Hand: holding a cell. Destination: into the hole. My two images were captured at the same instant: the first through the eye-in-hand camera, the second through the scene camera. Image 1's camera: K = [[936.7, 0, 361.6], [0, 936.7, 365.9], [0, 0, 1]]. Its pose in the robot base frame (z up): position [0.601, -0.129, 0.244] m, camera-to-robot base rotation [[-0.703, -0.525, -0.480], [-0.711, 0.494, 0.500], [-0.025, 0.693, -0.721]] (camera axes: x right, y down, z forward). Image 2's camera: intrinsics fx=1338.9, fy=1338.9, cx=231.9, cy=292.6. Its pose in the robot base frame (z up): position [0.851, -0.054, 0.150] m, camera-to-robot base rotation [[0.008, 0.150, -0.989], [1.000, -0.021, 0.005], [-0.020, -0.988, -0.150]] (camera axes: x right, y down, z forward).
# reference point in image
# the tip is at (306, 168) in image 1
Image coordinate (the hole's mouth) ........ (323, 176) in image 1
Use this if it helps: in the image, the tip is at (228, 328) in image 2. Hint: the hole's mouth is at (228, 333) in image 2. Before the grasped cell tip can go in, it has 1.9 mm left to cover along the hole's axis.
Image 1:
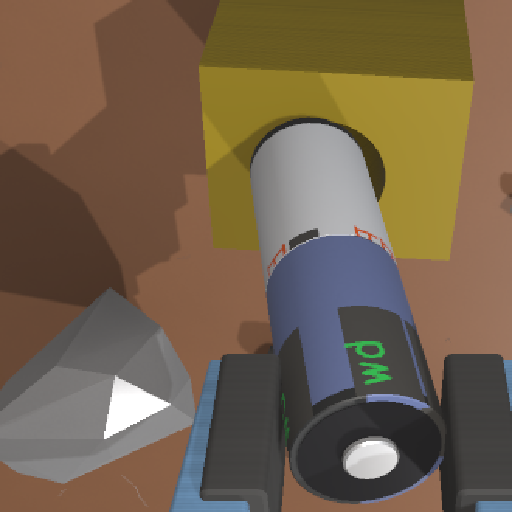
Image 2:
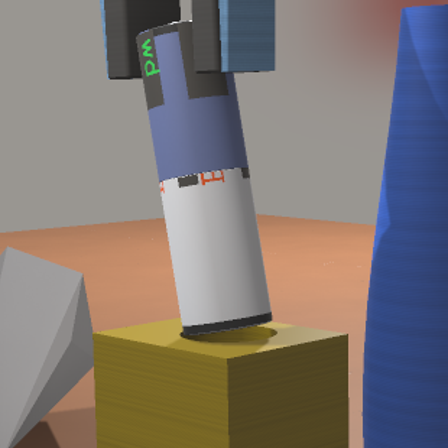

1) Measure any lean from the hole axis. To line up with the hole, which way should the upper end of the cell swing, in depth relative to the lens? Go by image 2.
Toward the lens
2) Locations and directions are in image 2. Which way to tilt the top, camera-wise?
Toward the camera.
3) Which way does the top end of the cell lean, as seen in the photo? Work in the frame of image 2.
Left
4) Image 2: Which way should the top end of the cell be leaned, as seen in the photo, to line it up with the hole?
Right
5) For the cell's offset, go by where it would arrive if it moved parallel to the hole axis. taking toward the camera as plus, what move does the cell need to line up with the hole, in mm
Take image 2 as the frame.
-4.0 mm
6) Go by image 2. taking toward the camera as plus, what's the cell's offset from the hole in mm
+4.0 mm
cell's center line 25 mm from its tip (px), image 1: (324, 249)
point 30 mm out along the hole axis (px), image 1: (313, 277)
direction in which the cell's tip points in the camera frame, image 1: [-0.16, -0.68, 0.72]
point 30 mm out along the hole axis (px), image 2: (225, 206)
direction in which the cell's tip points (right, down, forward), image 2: [0.16, 0.99, 0.03]
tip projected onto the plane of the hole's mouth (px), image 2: (228, 336)
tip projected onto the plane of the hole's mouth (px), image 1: (307, 163)
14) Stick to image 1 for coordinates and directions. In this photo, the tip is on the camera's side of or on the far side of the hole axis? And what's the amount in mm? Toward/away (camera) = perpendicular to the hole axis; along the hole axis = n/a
2.5 mm to the camera's side
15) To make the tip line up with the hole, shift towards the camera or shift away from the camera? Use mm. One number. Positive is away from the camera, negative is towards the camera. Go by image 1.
2.5
